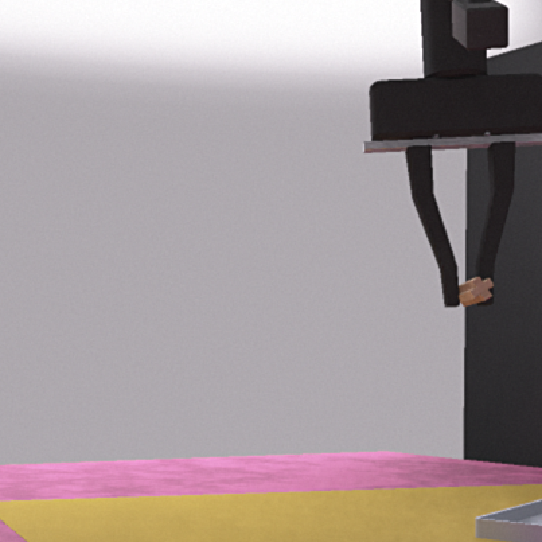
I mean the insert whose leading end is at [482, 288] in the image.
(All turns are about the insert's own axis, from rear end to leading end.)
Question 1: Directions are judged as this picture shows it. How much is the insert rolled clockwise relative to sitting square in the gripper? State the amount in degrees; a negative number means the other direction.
-31
